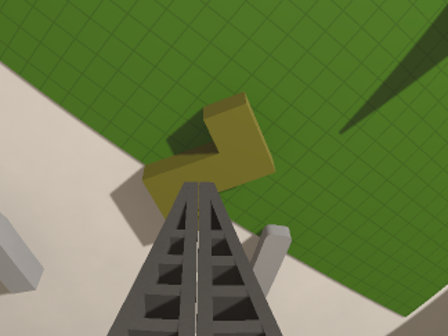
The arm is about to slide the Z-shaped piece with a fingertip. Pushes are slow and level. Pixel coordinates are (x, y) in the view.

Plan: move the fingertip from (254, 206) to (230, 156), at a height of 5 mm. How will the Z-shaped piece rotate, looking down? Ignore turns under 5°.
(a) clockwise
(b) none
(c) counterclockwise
c
